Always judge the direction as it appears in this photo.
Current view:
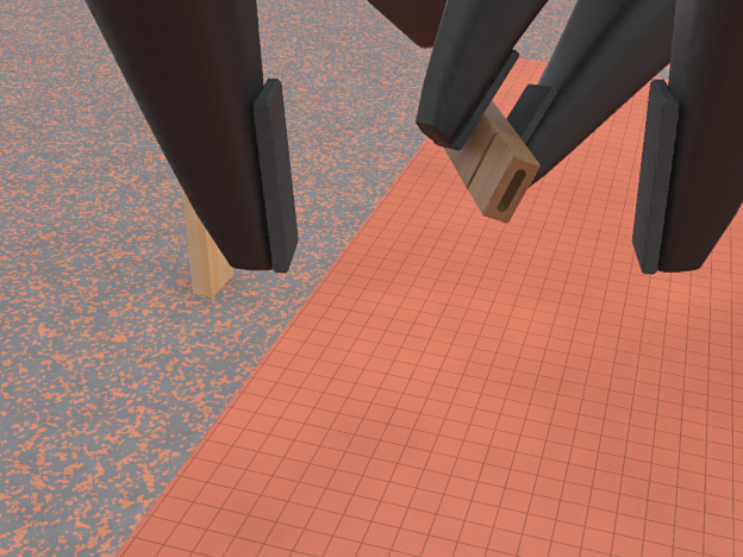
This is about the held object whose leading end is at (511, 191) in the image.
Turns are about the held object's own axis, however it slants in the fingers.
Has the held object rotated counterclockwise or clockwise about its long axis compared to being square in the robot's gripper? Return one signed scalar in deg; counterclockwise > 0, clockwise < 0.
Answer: 19
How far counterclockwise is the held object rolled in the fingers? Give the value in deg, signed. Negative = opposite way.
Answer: 19
